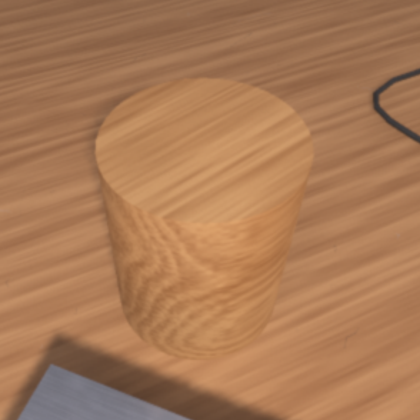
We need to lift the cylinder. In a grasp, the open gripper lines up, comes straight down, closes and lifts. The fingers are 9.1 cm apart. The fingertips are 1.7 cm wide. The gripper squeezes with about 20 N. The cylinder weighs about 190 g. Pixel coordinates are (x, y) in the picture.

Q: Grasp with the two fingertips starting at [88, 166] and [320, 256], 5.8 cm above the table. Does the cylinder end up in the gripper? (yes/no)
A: yes
